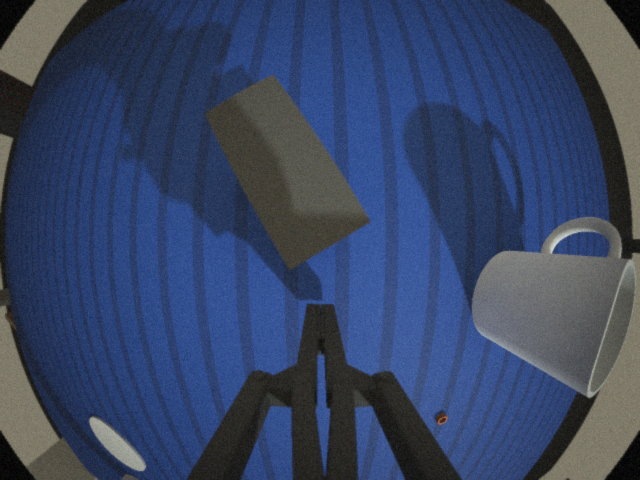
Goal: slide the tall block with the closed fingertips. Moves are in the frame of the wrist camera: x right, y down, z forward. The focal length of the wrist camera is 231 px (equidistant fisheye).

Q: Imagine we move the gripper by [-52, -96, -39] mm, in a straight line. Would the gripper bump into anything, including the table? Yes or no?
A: Yes

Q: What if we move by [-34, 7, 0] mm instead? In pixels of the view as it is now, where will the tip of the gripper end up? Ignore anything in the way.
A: [262, 321]

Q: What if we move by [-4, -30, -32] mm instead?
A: [310, 265]

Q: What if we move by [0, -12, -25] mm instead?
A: [320, 303]

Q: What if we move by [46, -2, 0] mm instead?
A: [398, 306]
